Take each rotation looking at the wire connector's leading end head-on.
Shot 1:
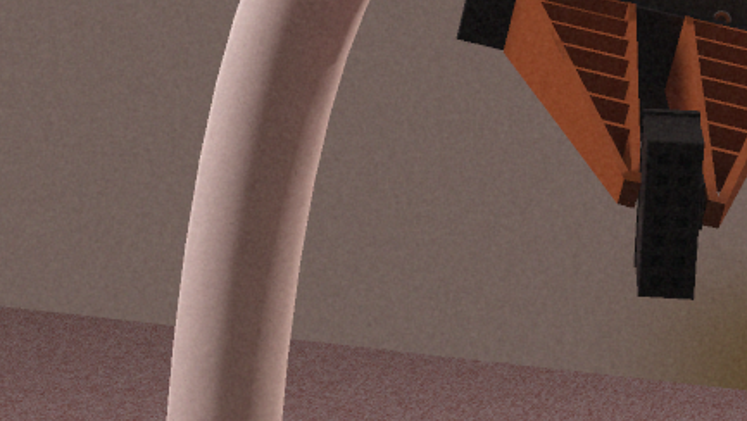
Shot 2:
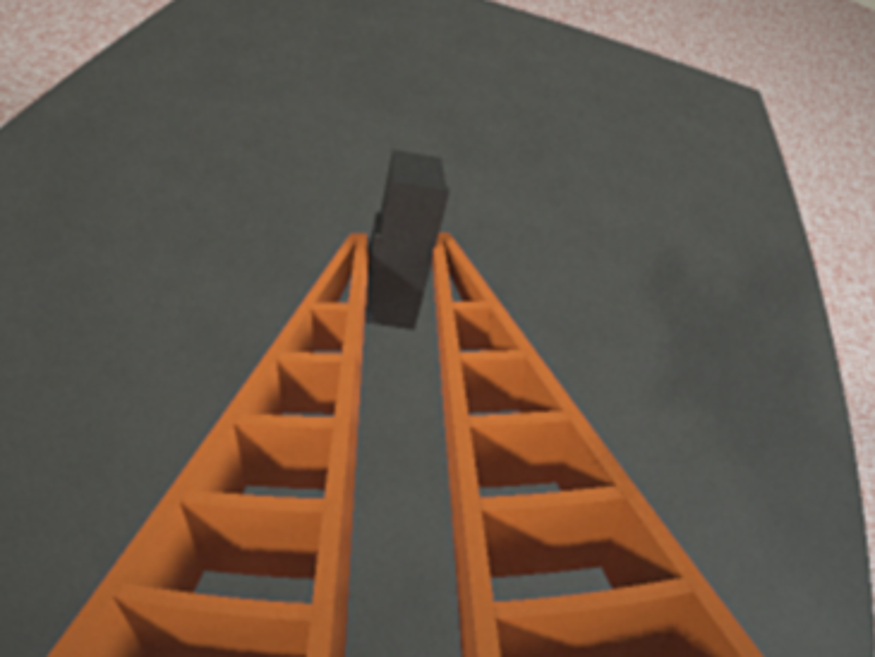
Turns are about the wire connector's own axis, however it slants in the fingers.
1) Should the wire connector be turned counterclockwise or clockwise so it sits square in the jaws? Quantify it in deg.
Clockwise, 11°

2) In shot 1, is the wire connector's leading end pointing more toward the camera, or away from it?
Toward
